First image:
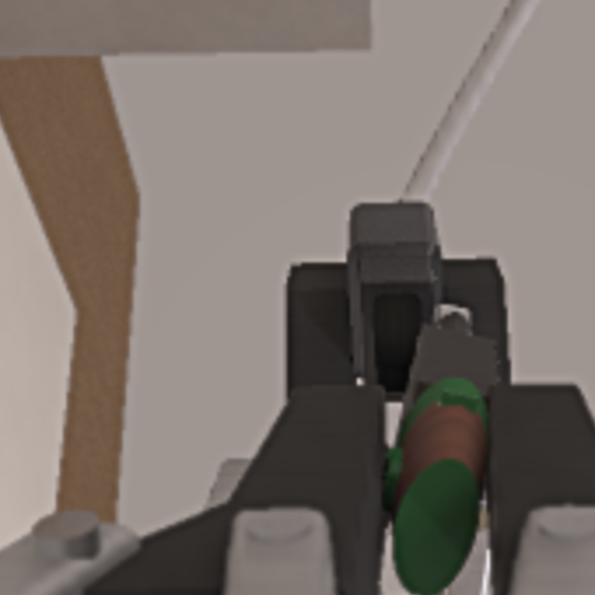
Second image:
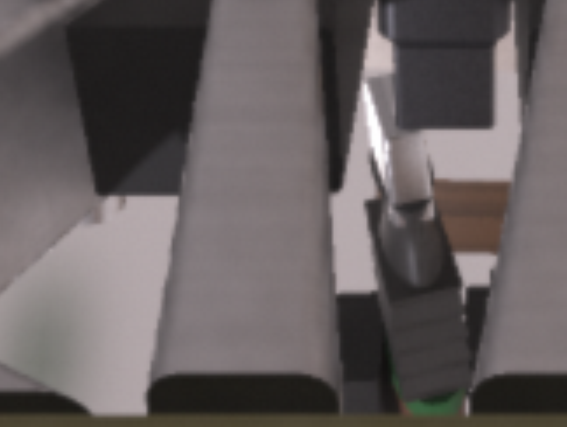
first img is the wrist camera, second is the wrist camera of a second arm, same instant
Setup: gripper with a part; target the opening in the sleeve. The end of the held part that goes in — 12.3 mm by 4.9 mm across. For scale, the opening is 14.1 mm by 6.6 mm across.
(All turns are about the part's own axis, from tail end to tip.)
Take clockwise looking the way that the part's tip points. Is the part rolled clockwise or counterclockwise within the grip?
Clockwise

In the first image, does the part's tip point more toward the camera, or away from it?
Away

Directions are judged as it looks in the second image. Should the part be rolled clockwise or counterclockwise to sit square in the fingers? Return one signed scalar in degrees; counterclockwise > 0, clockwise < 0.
-14.2
